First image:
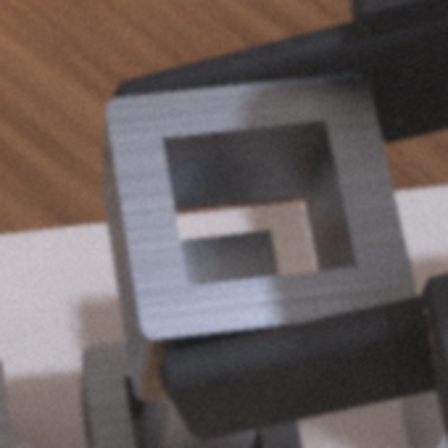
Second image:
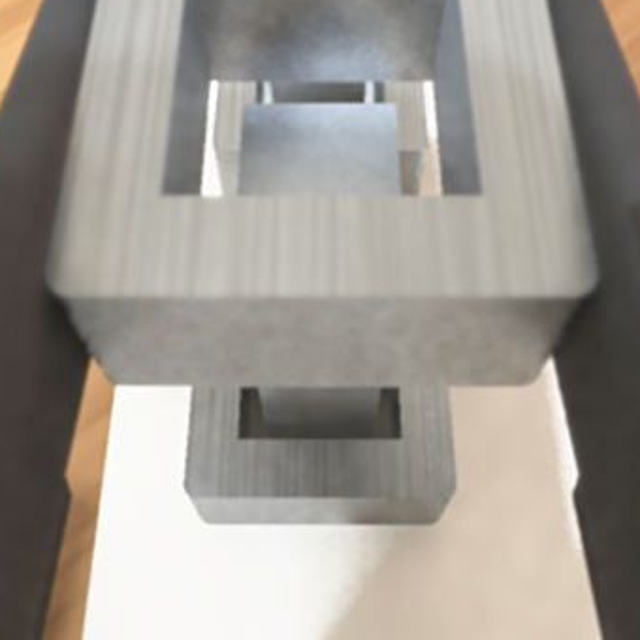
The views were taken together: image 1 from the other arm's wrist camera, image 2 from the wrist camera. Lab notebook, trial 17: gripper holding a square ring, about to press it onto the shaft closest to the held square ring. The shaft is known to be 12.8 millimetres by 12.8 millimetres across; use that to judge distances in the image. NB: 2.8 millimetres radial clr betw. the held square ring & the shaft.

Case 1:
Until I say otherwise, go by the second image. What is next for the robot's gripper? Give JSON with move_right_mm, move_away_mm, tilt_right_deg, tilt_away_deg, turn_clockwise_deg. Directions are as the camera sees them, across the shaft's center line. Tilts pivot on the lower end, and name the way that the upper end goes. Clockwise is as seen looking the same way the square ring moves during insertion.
{"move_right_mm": -0.2, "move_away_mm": 1.6, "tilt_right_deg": 0, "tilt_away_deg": 0, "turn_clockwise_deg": 0}
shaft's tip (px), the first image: (227, 282)
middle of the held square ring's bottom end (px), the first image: (241, 273)
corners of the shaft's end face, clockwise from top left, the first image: (165, 241), (270, 229), (289, 325), (182, 337)
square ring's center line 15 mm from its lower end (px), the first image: (256, 211)
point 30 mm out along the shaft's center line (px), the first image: (256, 149)
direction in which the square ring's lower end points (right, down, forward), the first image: [-0.01, 0.37, 0.93]
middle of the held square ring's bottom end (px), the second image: (321, 183)
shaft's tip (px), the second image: (319, 173)
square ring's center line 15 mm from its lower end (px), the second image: (321, 78)
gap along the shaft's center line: 1.5 mm
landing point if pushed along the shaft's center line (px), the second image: (321, 191)
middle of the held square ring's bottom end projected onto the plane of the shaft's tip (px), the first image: (240, 279)
